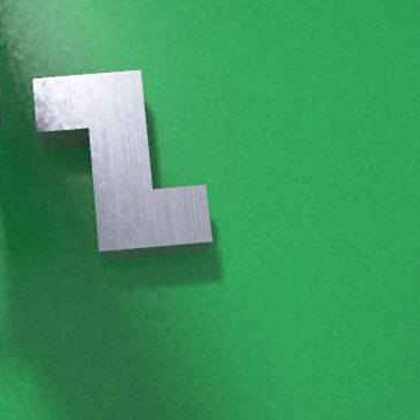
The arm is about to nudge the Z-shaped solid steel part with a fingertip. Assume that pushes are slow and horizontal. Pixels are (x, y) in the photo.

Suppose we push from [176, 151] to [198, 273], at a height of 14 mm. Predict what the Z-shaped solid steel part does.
It slides, and turns clockwise by about 35° (seen from above).
